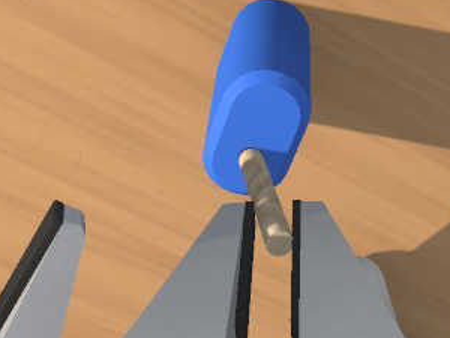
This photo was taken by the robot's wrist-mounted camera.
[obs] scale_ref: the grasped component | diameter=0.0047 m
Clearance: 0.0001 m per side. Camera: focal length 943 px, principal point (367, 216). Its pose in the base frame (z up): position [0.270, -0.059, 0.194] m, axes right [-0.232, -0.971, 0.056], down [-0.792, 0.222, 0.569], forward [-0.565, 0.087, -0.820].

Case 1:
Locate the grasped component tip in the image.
(251, 159)

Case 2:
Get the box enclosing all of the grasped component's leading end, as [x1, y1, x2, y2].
[239, 148, 263, 170]

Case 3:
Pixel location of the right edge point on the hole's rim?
(264, 159)

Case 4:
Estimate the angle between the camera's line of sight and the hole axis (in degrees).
31

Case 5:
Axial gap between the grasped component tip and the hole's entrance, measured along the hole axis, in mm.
0.6 mm

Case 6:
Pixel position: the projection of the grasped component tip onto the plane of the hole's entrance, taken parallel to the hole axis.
(251, 158)

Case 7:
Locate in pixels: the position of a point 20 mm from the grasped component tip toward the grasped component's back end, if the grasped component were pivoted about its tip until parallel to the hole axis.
(246, 219)

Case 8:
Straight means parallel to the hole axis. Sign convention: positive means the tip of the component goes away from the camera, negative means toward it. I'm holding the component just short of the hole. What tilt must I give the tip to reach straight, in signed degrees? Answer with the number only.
-5

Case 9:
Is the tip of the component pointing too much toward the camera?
No

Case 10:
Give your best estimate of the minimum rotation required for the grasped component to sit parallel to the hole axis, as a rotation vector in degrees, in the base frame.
[-12, -1, 0]

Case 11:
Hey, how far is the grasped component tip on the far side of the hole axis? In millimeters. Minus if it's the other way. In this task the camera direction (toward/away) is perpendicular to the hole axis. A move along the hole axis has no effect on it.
-0.1

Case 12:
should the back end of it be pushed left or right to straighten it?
left

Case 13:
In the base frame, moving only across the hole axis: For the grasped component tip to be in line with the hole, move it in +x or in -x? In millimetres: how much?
0.1 mm -x

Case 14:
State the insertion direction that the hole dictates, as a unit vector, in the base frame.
[0.00, 0.00, -1.00]

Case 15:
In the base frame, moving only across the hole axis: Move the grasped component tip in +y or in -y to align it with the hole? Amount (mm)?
0.0 mm

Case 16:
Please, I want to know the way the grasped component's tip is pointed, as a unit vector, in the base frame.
[-0.02, 0.21, -0.98]

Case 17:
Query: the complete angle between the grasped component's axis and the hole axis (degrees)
12
